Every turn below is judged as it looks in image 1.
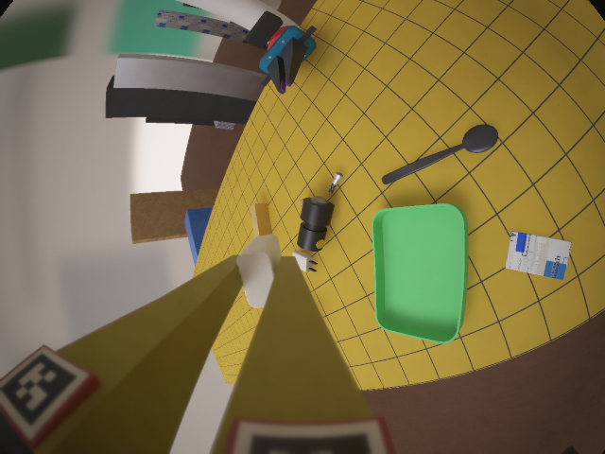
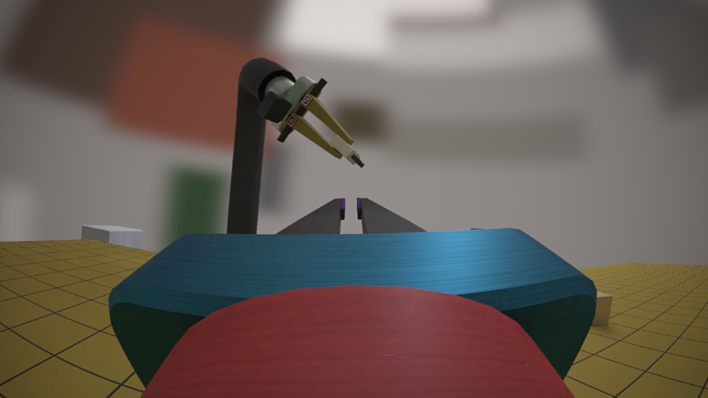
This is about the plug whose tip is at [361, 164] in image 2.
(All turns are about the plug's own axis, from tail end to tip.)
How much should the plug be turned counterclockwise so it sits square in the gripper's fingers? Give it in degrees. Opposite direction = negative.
-11.6
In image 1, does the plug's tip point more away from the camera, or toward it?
away
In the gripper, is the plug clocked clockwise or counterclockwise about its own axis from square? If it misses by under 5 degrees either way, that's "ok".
counterclockwise
